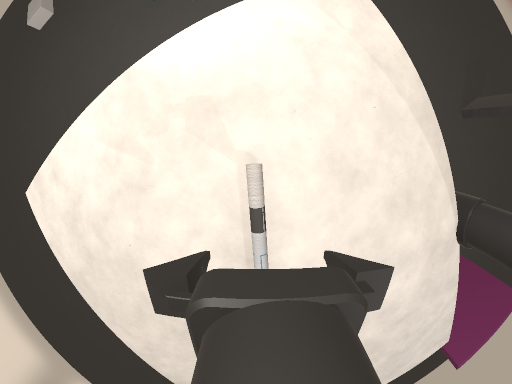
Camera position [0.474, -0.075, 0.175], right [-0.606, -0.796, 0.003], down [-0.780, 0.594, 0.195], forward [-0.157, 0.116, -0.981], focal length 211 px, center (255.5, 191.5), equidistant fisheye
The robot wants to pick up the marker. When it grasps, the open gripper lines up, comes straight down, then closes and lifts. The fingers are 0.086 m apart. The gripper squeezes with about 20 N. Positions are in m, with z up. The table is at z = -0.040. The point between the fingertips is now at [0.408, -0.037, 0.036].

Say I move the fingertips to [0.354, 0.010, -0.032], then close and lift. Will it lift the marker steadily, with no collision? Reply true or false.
true

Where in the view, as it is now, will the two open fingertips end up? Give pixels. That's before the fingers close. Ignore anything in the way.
[223, 279] and [295, 279]

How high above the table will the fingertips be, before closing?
0.008 m

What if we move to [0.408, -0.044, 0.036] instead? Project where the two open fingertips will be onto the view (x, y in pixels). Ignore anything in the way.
[217, 249] and [331, 248]

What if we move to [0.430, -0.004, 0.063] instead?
[148, 271] and [275, 279]
